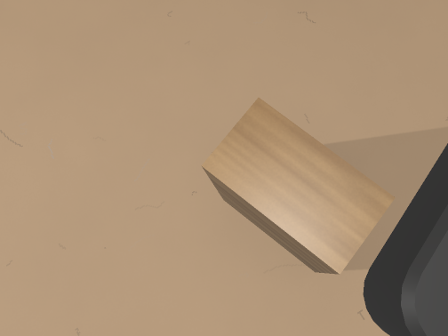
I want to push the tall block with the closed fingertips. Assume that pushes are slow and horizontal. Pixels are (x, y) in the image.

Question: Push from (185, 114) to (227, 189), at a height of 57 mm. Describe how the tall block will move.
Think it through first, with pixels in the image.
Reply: In the image, it goes mostly down.
The center of mass is at (291, 199). Projected to the push's height, it's at (293, 192).
The push's line passes left of the center of mass.
Pushing down, left of the center of mass, turns it counterclockwise.
Answer: It slides, and turns counterclockwise by about 10° (seen from above).
